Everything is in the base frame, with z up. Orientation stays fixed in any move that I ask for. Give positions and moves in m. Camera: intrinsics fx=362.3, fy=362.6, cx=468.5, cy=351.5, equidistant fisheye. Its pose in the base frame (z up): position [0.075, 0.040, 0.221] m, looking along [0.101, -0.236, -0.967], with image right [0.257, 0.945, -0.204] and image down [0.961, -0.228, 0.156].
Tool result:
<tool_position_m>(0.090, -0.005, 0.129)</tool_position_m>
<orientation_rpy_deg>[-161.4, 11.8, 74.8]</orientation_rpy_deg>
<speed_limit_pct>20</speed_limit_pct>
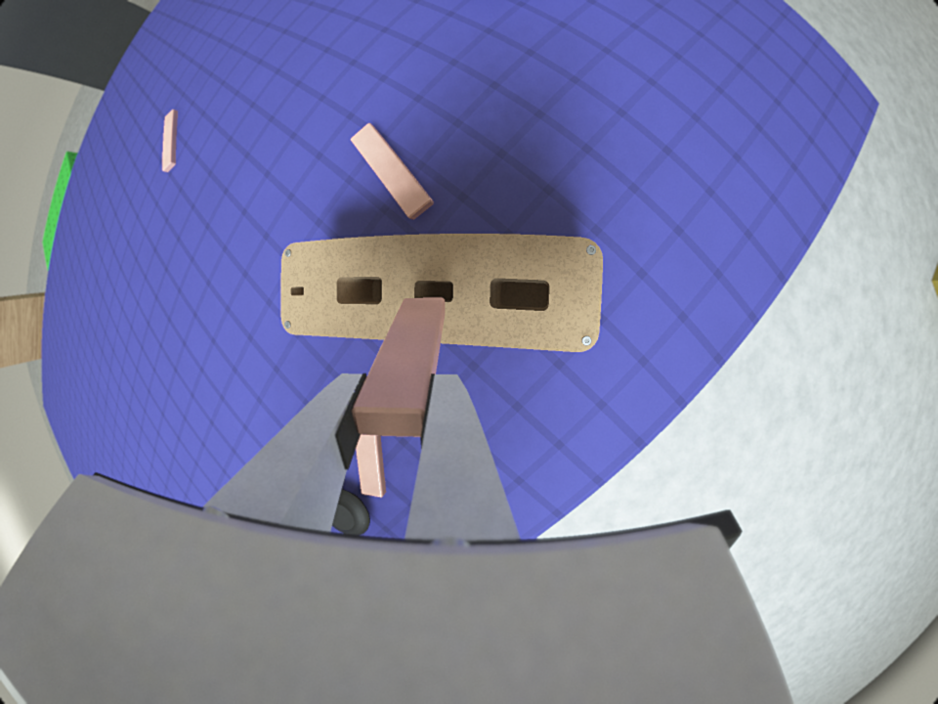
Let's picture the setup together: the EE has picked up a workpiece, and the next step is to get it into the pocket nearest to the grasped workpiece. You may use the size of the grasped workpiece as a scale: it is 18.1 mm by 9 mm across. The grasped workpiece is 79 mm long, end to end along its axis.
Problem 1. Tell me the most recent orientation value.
[-161.4, 11.8, 74.8]

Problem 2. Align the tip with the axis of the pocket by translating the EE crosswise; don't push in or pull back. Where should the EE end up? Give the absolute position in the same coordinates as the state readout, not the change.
(0.084, -0.003, 0.129)

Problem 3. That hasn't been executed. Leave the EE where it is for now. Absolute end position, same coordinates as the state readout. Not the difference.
(0.090, -0.005, 0.129)
